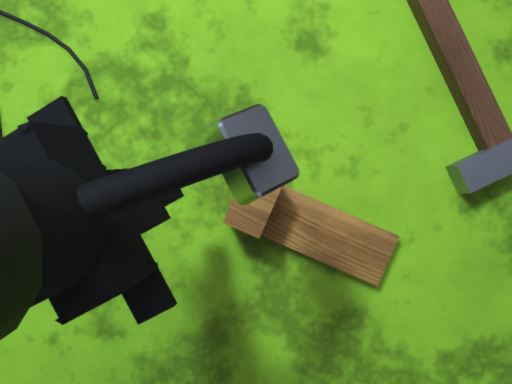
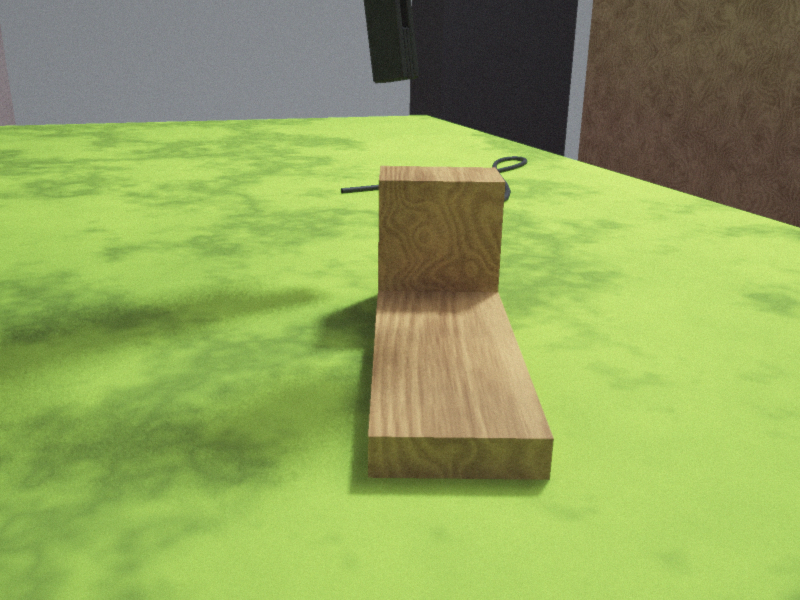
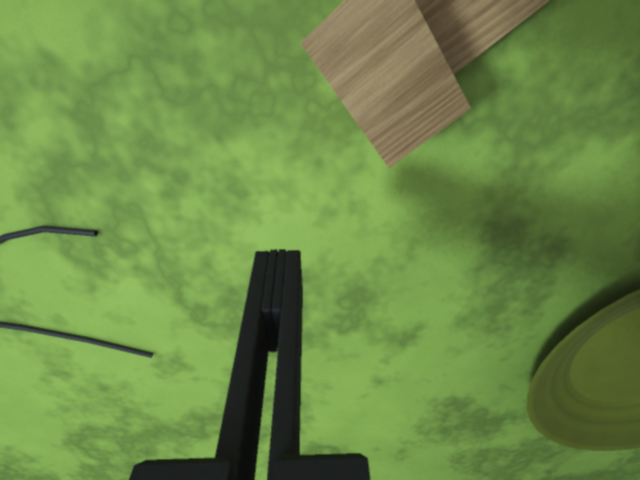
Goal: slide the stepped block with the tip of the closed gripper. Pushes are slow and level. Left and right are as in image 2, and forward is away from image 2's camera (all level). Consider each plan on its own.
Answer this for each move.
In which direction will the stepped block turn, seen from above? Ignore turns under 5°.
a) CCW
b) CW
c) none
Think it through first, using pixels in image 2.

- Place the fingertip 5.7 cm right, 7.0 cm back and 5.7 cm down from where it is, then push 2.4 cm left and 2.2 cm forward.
Center of mass: (440, 290)
Path: (545, 252) to (475, 236)
Looking along the push, its line passes 3.9 cm right of the center of mass.
Pushing on the right turns it counterclockwise.
Answer: a

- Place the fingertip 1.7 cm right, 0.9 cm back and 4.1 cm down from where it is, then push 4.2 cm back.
Center of mass: (440, 290)
Path: (433, 179) to (438, 200)
The line of the push goes through the center of mass.
That leaves almost no lever to turn it.
Answer: c
